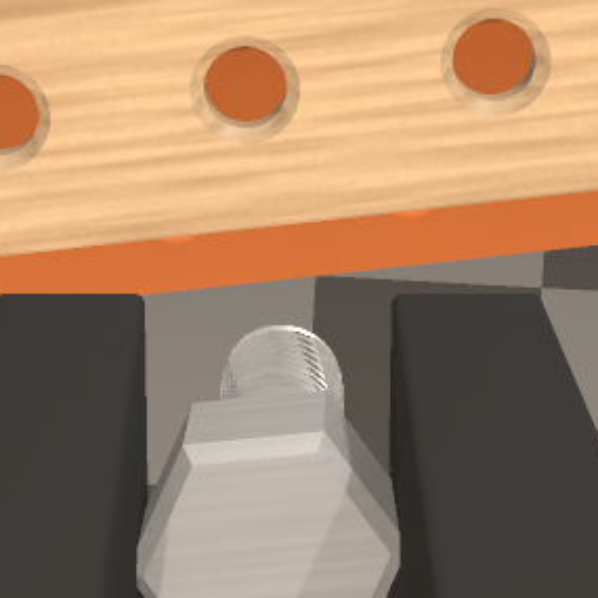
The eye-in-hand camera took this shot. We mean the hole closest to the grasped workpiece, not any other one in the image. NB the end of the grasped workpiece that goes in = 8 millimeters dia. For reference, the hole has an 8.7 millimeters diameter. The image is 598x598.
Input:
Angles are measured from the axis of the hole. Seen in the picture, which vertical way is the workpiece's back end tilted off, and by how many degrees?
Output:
Up, 3.3°

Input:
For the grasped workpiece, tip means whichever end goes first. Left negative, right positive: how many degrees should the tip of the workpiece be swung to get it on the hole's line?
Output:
-2.0°

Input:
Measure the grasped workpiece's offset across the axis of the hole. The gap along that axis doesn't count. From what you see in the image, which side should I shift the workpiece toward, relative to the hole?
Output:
The left

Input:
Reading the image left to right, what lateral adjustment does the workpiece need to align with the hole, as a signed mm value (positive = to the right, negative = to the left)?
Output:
-3.4 mm

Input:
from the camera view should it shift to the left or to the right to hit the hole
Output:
to the left

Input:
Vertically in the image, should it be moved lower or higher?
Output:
Higher

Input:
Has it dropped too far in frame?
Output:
Yes

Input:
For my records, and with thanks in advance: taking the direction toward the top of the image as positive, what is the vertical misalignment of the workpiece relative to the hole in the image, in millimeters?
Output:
-2.7 mm
